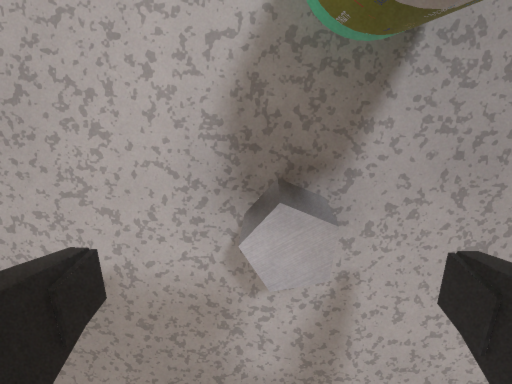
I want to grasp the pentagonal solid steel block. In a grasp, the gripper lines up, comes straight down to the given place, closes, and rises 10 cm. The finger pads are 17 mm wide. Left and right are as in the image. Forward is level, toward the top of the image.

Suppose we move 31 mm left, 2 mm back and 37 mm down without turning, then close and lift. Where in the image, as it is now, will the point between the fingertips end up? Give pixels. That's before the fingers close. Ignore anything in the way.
(191, 225)

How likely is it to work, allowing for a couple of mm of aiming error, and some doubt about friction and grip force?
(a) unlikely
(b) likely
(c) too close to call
a
